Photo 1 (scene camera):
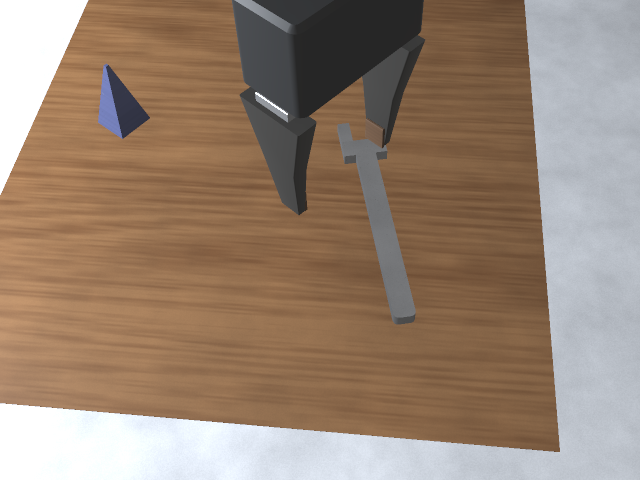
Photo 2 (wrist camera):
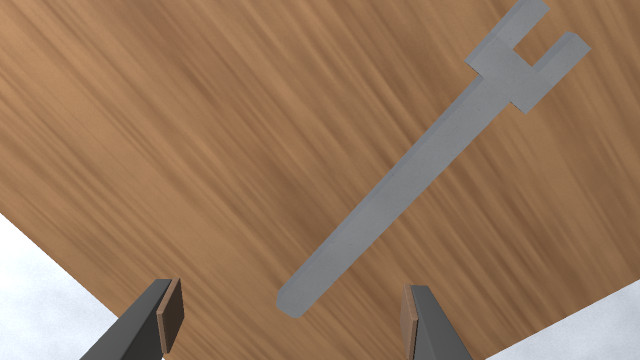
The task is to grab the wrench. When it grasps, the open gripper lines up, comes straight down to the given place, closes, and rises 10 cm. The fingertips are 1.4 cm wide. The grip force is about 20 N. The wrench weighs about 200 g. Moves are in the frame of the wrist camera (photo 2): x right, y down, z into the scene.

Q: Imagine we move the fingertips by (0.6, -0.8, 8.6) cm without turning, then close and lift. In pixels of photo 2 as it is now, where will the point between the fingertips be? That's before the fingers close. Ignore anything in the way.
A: (314, 238)

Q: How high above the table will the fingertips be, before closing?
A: 0.5 cm

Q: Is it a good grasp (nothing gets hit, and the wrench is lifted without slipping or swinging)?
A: Yes
